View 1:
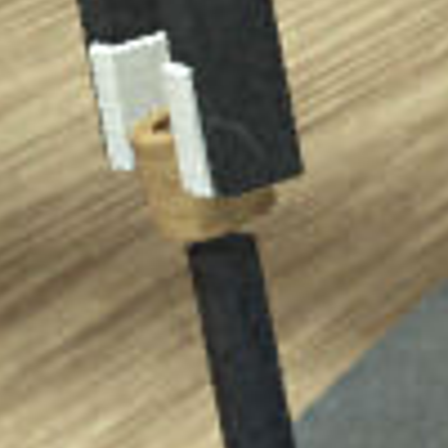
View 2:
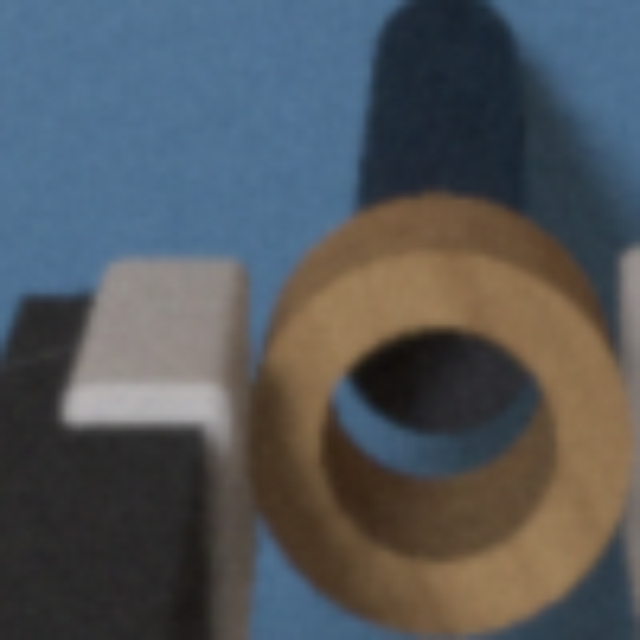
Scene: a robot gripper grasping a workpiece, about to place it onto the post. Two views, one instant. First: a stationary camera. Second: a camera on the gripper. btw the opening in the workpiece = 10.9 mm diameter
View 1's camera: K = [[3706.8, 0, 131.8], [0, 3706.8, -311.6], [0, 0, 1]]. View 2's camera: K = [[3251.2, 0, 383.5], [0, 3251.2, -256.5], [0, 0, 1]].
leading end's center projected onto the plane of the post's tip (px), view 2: (437,345)
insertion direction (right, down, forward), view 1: [0.18, 0.97, 0.13]
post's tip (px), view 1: (221,243)
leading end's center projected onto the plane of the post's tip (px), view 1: (223,243)
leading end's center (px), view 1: (218,217)
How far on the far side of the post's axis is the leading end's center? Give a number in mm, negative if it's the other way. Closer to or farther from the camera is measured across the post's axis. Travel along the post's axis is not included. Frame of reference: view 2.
0
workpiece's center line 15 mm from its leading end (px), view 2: (439,443)
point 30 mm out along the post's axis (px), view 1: (183,41)
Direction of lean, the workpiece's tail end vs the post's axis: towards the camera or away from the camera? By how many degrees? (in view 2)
towards, 6°
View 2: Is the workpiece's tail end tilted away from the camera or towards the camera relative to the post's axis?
towards
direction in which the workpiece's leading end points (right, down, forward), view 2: [0.01, -0.03, 1.00]
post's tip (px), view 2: (437,340)
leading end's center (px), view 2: (437,370)
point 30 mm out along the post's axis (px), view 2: (430,567)
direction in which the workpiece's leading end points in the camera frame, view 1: [0.29, 0.95, 0.16]
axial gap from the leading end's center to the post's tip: 4 mm
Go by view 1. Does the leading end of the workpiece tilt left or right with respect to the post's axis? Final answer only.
right
